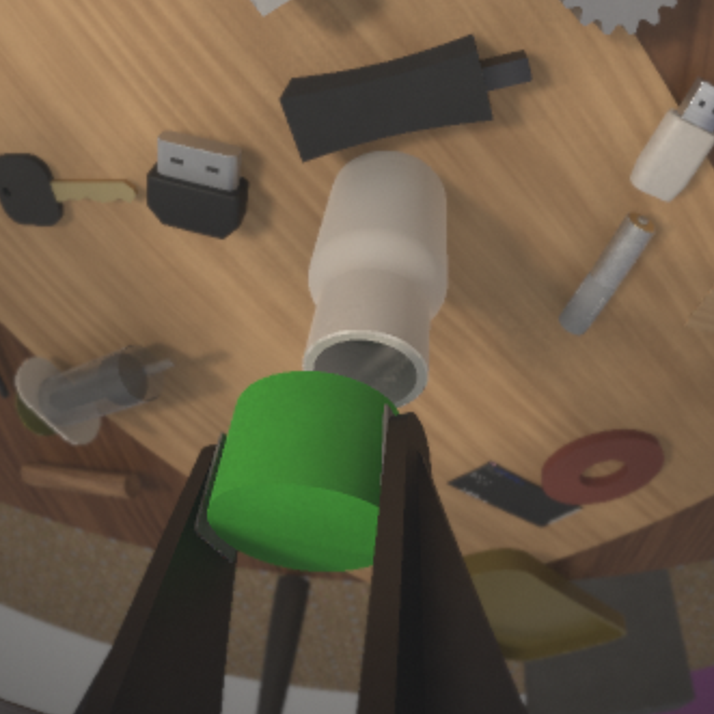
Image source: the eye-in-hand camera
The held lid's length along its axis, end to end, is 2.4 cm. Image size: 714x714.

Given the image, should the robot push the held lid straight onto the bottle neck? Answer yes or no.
No. Tilt the held lid's rear end 3 degrees to the left, pivoting on its leading end. Move the held lid 7.2 mm to the right and 1.1 mm away from the viewer. Then slide it straight on.
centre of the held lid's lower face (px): (318,425)
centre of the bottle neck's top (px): (364,375)
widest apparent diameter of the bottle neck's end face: 122 px
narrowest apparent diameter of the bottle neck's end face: 77 px
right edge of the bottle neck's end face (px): (425,383)
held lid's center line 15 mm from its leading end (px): (309,490)
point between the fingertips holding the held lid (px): (313,439)
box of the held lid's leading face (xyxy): [235, 369, 403, 470]
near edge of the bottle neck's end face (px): (372,334)
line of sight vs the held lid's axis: 52 degrees
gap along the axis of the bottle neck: 15.7 mm
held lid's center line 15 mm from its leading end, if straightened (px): (305,490)
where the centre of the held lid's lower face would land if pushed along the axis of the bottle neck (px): (330,366)
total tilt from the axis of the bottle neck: 3 degrees
